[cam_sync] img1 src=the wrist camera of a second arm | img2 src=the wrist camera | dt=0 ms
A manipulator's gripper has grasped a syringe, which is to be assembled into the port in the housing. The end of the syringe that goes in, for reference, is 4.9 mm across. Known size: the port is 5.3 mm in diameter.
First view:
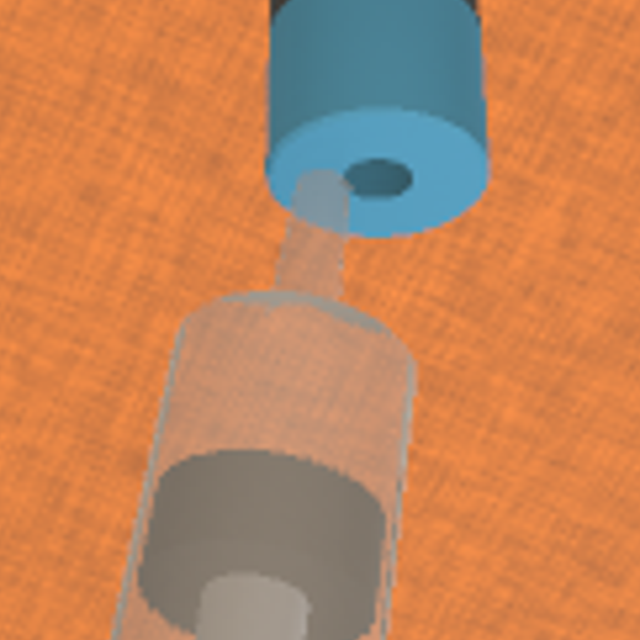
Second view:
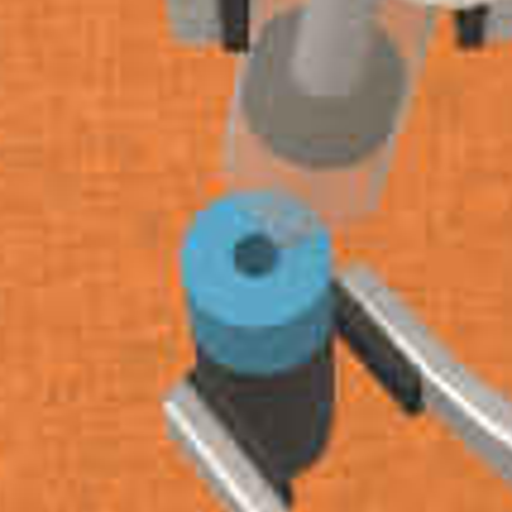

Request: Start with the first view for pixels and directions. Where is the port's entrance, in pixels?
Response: [377, 179]

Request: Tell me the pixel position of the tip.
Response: [324, 185]

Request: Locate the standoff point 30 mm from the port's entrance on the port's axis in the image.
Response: [384, 576]

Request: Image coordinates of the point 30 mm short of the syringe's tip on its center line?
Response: [261, 568]

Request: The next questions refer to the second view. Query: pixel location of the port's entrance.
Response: [256, 254]

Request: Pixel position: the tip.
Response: [286, 233]

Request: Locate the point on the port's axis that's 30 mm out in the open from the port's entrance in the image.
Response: [244, 110]

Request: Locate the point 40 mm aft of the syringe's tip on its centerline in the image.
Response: [339, 19]

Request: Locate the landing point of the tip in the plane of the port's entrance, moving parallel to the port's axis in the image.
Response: [286, 236]

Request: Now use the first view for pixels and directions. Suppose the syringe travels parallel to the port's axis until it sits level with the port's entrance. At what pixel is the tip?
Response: [324, 178]

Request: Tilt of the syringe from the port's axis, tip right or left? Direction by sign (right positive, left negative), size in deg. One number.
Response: 7

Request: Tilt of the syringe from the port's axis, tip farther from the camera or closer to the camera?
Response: farther

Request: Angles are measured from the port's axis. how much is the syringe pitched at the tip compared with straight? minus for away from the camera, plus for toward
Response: -4°

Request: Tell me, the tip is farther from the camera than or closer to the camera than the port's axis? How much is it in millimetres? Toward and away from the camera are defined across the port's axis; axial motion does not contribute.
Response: closer, 0.2 mm

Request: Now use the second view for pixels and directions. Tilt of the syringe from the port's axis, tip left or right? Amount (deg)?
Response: left, 8°
